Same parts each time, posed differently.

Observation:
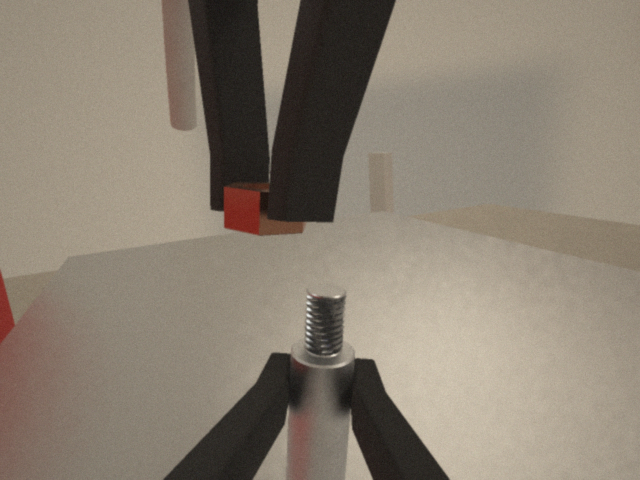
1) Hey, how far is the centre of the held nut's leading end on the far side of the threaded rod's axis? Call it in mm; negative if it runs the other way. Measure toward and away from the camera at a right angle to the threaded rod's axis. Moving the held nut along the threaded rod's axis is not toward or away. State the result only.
-9

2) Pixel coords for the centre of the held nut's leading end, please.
[267, 226]

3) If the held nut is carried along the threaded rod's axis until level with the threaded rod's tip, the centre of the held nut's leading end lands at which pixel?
[265, 299]

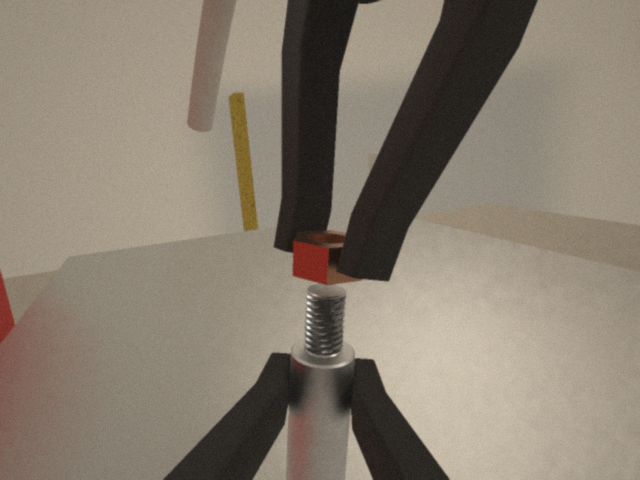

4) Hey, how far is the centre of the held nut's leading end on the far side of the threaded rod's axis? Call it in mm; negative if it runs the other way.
0

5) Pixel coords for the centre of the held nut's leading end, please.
[327, 272]

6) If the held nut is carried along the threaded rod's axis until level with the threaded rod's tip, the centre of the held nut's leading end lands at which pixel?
[326, 289]

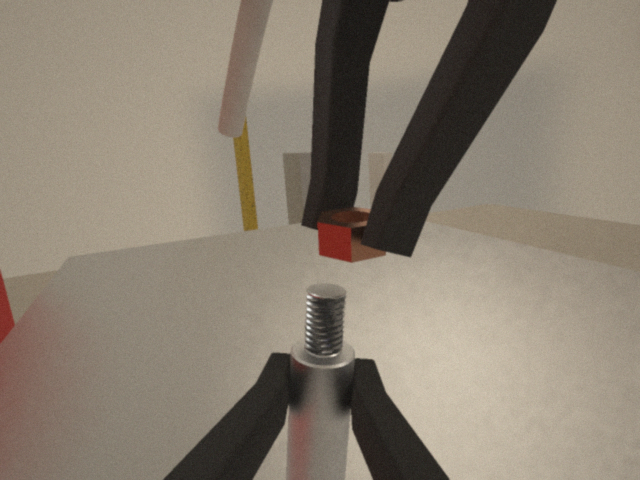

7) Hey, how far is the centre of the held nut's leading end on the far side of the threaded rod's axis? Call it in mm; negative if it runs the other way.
7

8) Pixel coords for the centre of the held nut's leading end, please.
[352, 249]

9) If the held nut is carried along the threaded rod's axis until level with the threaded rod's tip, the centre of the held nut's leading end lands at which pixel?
[350, 283]

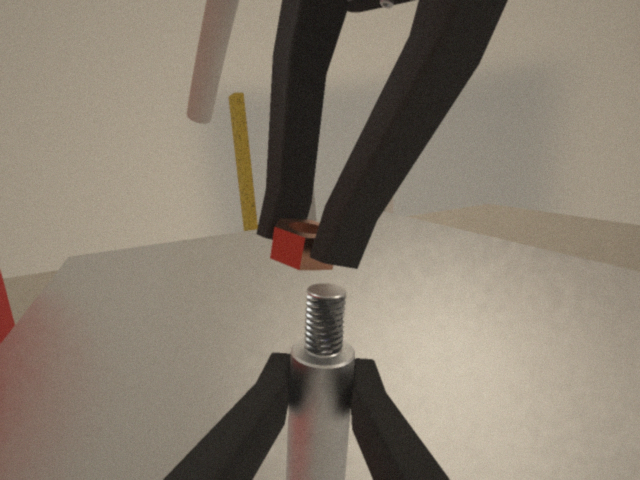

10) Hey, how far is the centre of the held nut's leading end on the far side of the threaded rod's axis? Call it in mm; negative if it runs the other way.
12

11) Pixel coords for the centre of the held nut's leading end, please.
[302, 258]

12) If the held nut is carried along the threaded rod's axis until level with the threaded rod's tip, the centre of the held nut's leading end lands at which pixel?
[302, 275]
